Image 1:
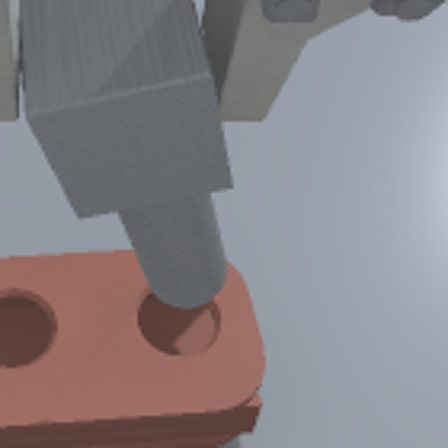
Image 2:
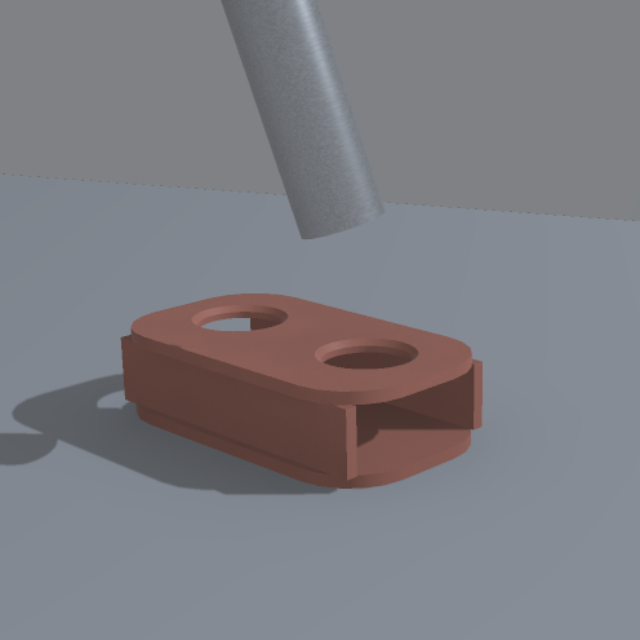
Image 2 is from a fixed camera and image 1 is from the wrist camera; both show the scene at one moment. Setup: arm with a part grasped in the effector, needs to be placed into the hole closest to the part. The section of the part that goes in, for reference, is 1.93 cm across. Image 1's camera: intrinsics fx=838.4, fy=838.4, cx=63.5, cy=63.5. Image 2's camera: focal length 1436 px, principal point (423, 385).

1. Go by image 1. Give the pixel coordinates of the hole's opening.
(176, 316)

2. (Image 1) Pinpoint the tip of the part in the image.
(186, 268)

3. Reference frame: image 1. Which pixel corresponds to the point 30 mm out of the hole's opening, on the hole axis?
(187, 250)

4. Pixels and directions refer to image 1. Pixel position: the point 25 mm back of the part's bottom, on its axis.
(171, 222)

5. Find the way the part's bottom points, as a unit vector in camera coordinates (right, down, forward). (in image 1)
[0.24, 0.58, 0.78]

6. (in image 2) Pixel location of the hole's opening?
(366, 353)

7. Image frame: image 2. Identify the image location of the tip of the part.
(343, 224)

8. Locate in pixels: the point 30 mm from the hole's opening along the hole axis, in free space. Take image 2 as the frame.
(364, 223)

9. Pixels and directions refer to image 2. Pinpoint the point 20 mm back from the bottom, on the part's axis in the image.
(314, 136)

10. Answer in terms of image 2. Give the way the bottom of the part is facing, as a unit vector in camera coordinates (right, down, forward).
[0.30, 0.92, 0.26]

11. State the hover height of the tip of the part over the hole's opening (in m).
0.0304 m

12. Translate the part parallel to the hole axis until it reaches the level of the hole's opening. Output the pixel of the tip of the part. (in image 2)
(345, 357)

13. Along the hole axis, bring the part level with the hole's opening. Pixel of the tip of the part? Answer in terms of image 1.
(174, 335)

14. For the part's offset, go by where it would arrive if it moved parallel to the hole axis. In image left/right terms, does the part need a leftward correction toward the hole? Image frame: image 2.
No

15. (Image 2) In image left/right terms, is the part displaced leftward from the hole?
Yes

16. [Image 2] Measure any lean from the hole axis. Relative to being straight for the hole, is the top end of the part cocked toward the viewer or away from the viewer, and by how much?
Away from the viewer, 4°

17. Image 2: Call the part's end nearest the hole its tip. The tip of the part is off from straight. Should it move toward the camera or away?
away
